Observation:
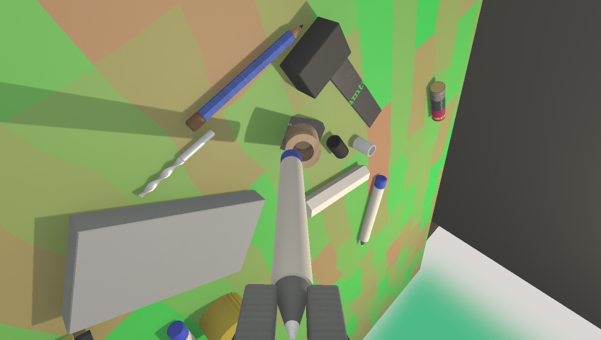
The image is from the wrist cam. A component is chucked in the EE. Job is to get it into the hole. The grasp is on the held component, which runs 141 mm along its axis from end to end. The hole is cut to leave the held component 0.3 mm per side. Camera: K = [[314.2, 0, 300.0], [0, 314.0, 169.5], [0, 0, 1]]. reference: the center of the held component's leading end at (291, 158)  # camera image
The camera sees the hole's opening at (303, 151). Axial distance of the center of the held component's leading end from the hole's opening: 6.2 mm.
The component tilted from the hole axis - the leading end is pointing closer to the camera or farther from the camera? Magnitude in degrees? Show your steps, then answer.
Leading end at (291, 158)
50 mm back along its center line: (291, 191)
If it were straight, that would be at (290, 189)
The difference has a component of 2.1 px farther from the camera
At about 1.64 px/mm, that's 2.1 / 1.64 = 1.3 mm
Its back end leans asin(1.3 / 50) = 1° that way, so its leading end points closer to the camera
So: 1° closer

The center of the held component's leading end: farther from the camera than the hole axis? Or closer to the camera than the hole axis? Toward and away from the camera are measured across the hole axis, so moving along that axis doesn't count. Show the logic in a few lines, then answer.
Leading end at (291, 158), hole at (303, 151)
Gap along the axis ≈ 6.2 mm
Pushed straight in, it lands at (291, 155)
Its miss has a component of 4.0 px farther from the camera
Scale that way ≈ 1.33 px/mm
Offset = 4.0 / 1.33 = 3.0 mm
So: farther

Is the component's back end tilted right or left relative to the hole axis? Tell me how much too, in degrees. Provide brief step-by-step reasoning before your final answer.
Leading end at (291, 158)
50 mm back along its center line: (291, 191)
If it were straight, that would be at (290, 189)
The difference has a component of 1.1 px right
At about 1.82 px/mm, that's 1.1 / 1.82 = 0.6 mm
Its back end leans asin(0.6 / 50) = 1° that way, so its leading end points left
So: 1° right
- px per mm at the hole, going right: 1.4
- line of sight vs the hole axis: 19°
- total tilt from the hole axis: 2°
